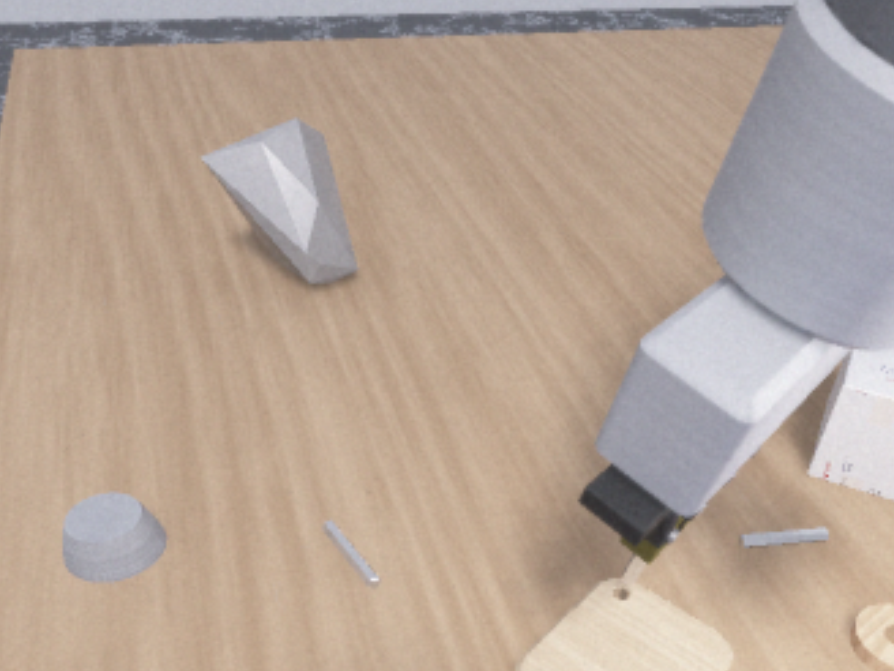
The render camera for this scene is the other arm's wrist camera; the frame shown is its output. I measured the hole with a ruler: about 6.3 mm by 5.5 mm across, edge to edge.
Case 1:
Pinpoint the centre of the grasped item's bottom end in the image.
(627, 579)
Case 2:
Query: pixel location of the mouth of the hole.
(620, 592)
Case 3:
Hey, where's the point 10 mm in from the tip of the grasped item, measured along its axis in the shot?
(637, 563)
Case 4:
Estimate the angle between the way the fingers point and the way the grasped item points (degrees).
0°
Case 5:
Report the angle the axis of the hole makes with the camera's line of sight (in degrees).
42°
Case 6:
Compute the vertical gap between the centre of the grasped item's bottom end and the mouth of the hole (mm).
5.0 mm
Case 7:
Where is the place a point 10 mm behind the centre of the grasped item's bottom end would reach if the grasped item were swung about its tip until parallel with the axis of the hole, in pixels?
(631, 559)
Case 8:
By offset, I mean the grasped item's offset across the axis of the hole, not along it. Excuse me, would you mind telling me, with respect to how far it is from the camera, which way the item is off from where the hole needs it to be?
Too far from the camera
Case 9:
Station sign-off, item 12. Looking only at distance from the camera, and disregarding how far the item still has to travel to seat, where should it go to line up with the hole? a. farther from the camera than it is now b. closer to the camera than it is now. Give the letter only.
b
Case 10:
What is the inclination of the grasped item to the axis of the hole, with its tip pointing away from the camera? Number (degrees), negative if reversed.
6
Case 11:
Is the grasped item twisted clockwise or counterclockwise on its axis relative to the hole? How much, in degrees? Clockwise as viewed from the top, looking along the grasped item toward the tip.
Unclear from this view: somewhere between 33° clockwise and 20° counterclockwise. A closer look or another angle would help.
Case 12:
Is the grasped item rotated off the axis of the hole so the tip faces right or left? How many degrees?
Left, 12°
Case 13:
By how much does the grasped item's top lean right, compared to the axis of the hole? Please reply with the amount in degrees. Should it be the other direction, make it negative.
12
